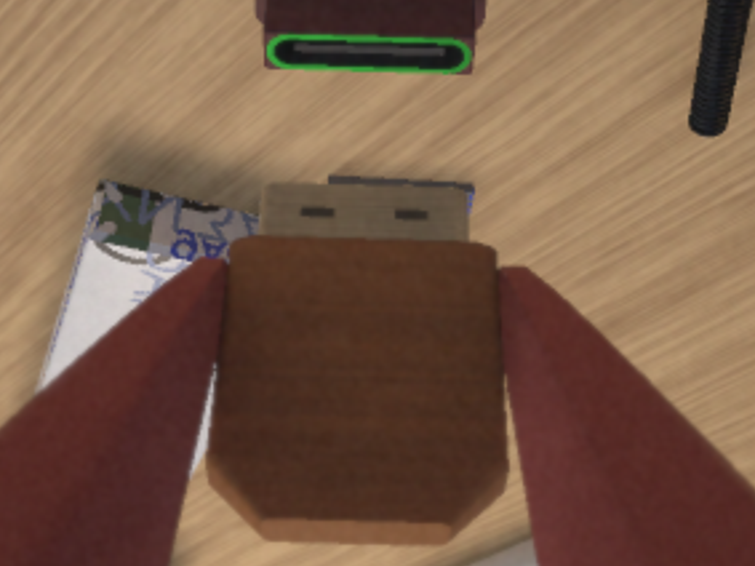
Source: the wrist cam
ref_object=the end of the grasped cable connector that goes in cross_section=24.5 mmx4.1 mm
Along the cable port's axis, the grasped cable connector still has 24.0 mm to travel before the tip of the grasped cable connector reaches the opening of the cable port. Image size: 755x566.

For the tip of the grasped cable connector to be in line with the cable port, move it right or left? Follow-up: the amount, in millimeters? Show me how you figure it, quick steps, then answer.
Tip at (364, 194), cable port at (369, 54)
Gap along the axis ≈ 24.0 mm
Pushed straight in, it lands at (369, 53)
Its miss has a component of 0.0 px left
Scale that way ≈ 7.64 px/mm
Offset = 0.0 / 7.64 = 0.0 mm
Answer: 0.0 mm
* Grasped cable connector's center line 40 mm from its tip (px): (356, 507)
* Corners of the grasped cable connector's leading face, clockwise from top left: (263, 180), (467, 186), (464, 208), (264, 202)
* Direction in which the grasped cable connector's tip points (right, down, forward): [0.02, -0.76, 0.65]
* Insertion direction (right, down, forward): [0.02, -0.76, 0.65]
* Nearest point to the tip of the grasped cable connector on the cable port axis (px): (365, 195)
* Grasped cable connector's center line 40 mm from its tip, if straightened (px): (356, 507)
